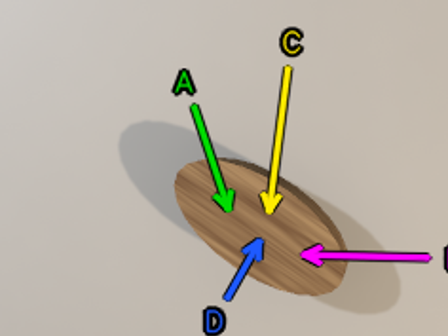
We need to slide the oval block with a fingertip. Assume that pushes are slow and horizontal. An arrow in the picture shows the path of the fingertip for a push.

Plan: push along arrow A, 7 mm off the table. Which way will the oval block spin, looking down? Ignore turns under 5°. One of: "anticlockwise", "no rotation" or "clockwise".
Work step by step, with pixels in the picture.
The push goes from [194, 106] to [228, 208].
In the picture, it goes mostly down.
The center of mass is at [266, 226].
The push's line passes left of the center of mass.
Pushing down, left of the center of mass, turns it counterclockwise.
Answer: anticlockwise
